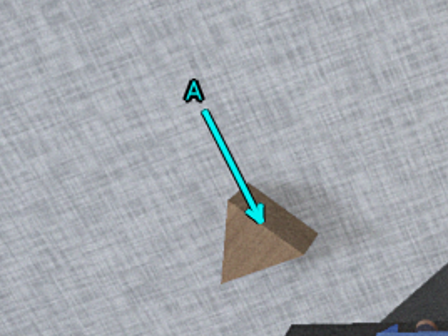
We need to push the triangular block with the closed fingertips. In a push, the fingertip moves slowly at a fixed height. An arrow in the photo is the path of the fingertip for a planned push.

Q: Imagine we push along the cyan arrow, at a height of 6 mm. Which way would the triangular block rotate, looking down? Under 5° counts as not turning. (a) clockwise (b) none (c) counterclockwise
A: b
